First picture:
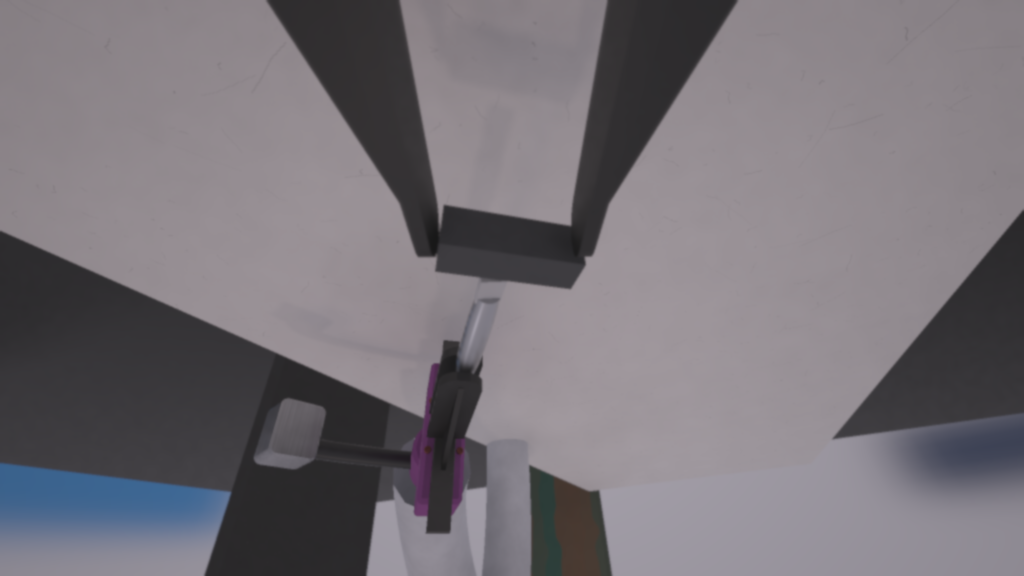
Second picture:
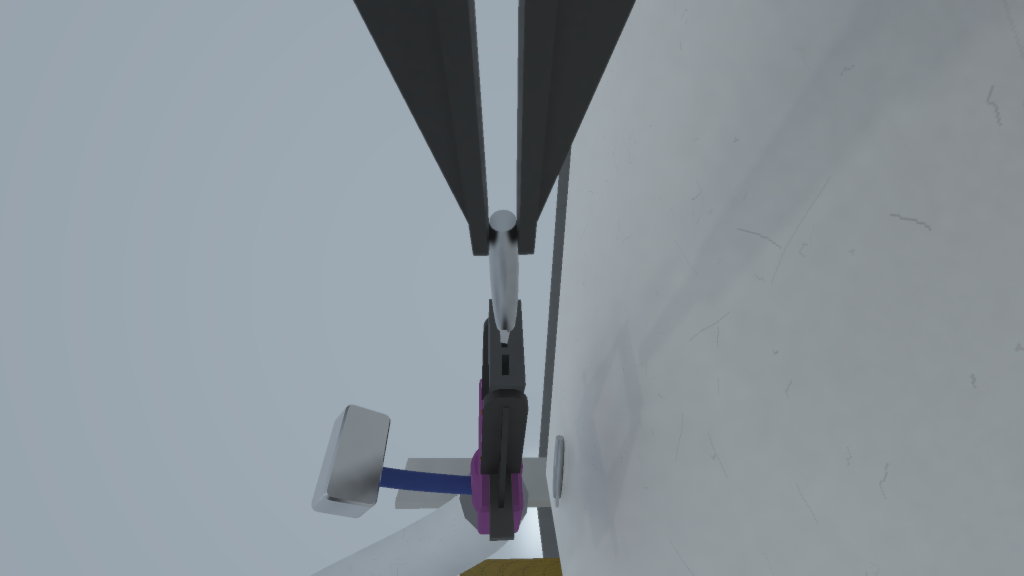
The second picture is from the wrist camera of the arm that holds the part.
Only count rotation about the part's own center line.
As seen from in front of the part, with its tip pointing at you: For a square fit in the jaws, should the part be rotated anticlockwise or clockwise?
Clockwise
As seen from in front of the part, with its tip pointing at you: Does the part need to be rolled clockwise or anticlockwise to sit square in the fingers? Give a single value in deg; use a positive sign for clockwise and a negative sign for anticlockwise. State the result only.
+12
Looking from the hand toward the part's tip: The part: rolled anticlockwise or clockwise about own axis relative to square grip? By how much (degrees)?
Clockwise, 12°
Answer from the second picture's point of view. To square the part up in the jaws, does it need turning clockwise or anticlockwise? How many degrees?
Anticlockwise, 12°
